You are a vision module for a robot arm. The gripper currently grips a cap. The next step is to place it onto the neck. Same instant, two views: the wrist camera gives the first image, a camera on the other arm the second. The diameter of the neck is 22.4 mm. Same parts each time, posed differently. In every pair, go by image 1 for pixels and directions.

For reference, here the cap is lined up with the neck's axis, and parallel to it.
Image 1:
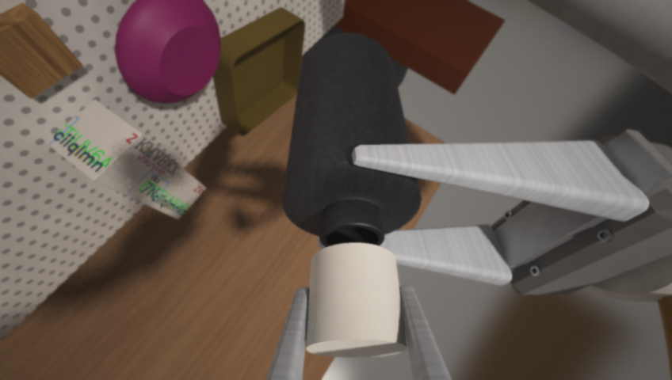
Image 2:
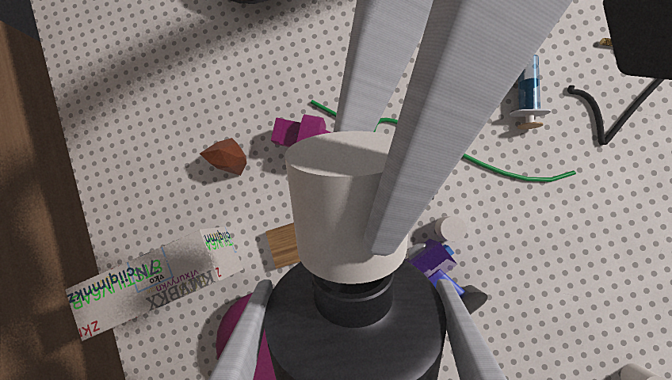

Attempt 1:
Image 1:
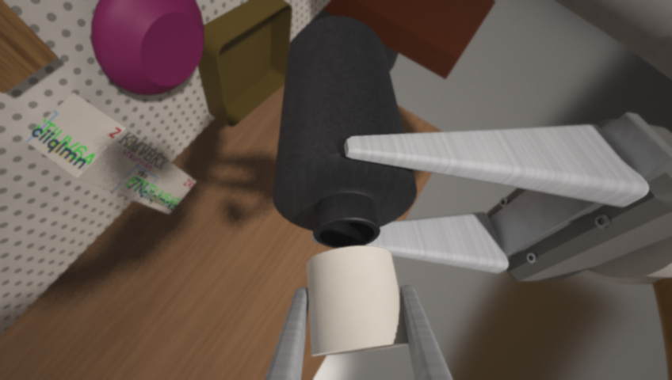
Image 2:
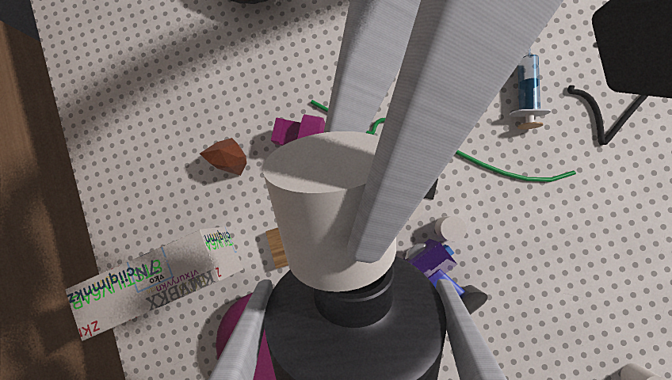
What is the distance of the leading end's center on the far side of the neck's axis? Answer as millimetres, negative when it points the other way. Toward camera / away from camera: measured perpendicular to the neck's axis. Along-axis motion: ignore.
3

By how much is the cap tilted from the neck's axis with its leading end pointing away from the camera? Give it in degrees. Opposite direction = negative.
-4
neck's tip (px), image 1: (346, 235)
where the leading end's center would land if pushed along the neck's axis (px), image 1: (347, 239)
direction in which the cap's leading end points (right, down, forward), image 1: [-0.10, -0.85, 0.51]

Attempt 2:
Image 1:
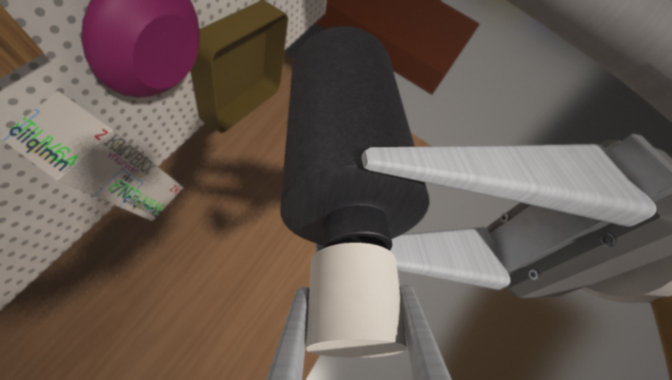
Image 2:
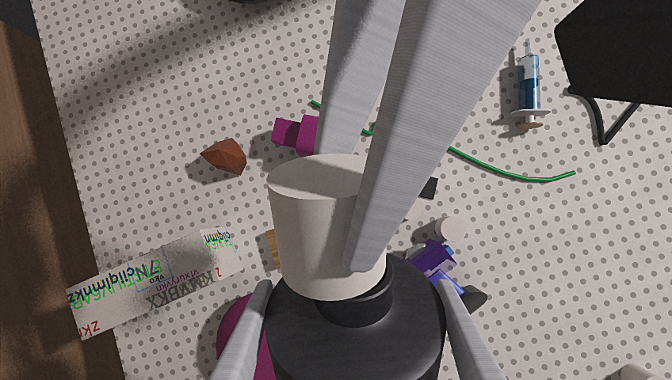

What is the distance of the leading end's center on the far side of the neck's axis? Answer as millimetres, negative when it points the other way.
5

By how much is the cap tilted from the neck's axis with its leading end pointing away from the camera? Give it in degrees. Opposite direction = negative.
1
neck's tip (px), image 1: (357, 249)
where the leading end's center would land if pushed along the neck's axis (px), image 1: (352, 256)
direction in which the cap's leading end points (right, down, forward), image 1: [0.00, -0.79, 0.61]

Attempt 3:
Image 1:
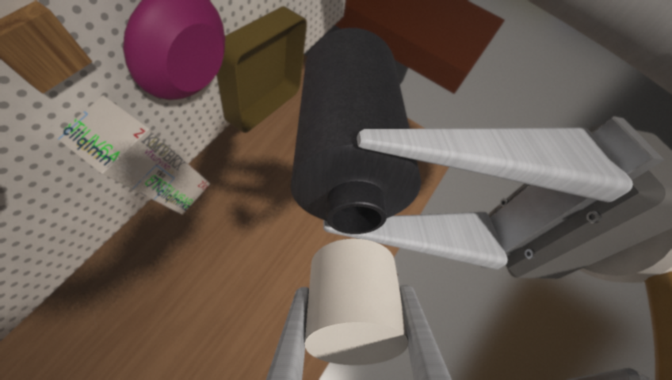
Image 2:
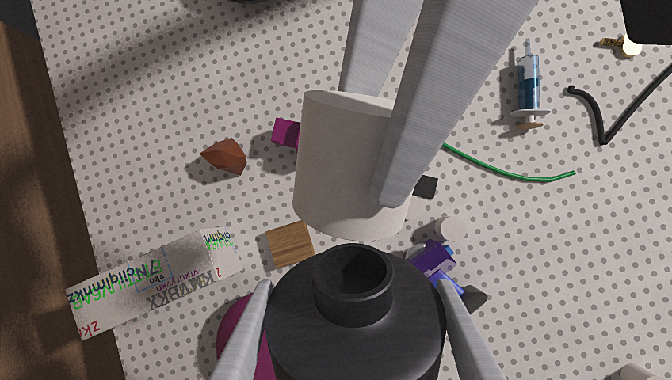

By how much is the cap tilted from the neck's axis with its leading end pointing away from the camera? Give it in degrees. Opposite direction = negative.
12
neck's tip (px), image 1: (356, 220)
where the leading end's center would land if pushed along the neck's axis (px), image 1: (351, 220)
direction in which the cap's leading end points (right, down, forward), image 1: [0.01, -0.65, 0.76]

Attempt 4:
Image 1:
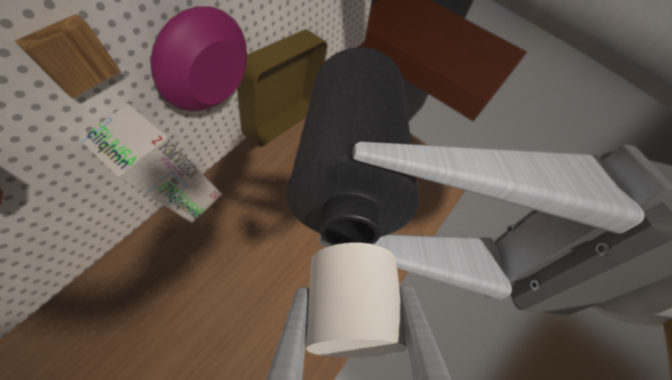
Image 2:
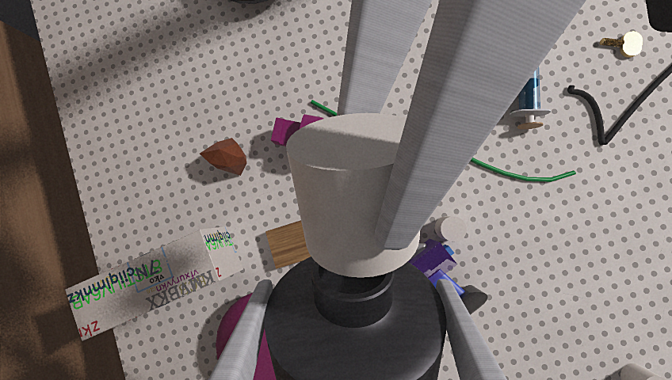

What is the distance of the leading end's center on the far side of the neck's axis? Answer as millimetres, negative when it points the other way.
-2

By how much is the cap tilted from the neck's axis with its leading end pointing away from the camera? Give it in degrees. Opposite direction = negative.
-4
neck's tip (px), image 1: (349, 234)
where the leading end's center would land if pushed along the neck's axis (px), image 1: (354, 231)
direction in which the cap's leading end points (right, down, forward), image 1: [0.00, -0.79, 0.61]

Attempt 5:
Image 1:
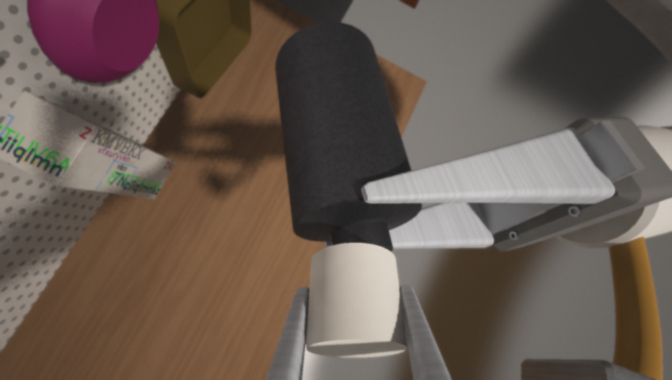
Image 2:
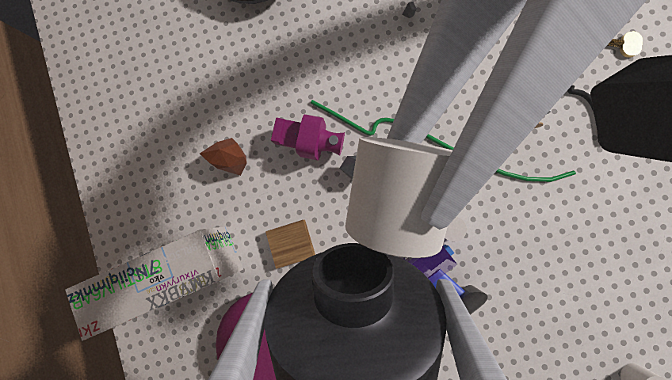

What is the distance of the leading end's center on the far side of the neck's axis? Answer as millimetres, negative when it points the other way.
-14

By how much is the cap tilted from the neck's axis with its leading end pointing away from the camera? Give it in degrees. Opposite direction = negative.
14
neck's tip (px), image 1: (364, 255)
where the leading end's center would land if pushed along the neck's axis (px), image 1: (350, 249)
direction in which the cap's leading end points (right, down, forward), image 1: [0.00, -0.79, 0.61]
